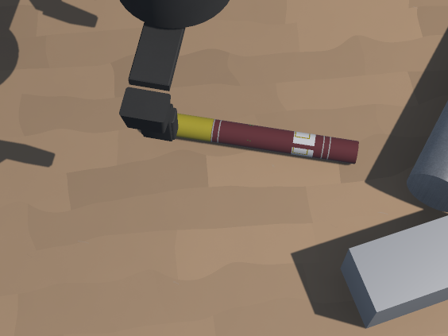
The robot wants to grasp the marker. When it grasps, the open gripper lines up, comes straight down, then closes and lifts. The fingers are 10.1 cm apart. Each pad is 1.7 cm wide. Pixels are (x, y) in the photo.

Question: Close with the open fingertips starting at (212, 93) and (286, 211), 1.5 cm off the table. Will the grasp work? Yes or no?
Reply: No
